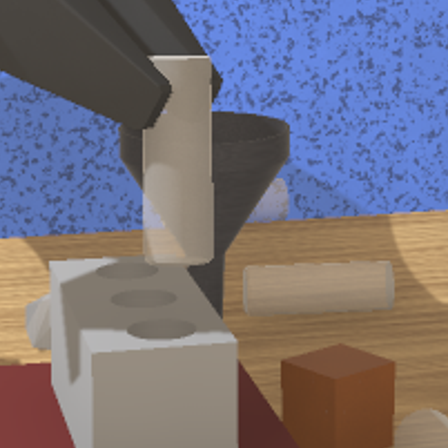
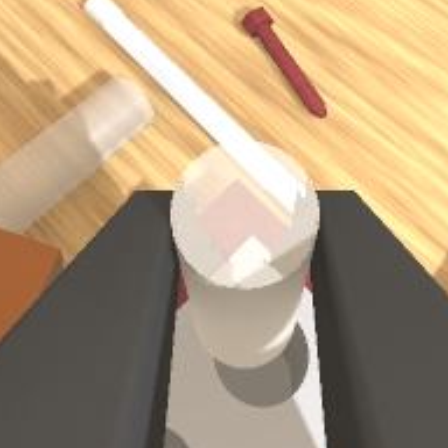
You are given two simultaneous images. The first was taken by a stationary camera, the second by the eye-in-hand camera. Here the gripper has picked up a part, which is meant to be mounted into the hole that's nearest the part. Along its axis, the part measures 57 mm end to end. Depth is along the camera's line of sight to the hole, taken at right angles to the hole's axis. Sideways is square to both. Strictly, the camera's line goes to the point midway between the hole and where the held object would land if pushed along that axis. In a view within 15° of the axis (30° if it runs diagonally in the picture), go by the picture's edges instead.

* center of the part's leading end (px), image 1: (178, 261)
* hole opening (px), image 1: (162, 329)
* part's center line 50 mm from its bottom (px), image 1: (176, 83)
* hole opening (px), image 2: (261, 352)
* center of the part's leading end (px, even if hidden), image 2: (245, 312)
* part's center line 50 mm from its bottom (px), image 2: (244, 228)
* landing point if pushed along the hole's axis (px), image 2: (237, 340)
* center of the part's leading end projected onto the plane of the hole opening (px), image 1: (179, 326)

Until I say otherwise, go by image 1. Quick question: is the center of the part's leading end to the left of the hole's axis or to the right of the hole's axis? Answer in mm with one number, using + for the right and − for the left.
5

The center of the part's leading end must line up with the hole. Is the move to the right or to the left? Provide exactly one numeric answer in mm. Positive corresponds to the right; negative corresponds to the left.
-5

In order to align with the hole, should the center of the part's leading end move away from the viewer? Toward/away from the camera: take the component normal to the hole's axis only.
no

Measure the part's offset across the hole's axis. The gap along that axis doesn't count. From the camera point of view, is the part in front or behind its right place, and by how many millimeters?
Behind, 3 mm

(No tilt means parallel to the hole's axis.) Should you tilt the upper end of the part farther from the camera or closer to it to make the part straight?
closer

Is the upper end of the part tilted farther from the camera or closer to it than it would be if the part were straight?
farther

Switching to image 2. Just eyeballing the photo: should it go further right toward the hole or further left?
It should go further right.

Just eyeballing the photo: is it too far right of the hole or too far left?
It's too far left.
